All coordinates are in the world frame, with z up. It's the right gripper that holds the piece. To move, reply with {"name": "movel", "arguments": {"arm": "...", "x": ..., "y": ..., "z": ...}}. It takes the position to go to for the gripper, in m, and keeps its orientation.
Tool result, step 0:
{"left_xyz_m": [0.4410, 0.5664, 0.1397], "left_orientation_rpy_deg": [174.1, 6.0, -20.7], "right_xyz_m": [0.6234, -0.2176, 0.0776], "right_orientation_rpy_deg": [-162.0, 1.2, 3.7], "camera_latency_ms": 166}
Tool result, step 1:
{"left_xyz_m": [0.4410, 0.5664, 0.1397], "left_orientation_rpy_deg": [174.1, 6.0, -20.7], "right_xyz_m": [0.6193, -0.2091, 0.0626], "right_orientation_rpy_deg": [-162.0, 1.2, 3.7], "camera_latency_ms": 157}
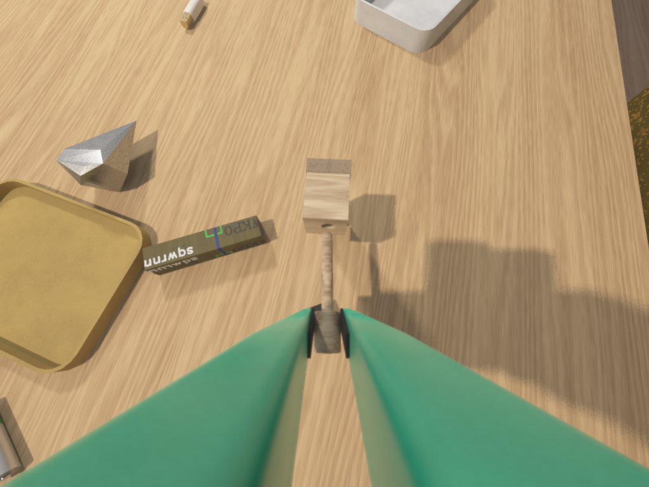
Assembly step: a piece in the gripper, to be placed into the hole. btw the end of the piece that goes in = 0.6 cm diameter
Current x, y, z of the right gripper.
[0.6193, -0.2091, 0.0626]
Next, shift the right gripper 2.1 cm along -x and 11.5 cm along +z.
{"name": "movel", "arguments": {"arm": "right", "x": 0.5983, "y": -0.2091, "z": 0.1776}}
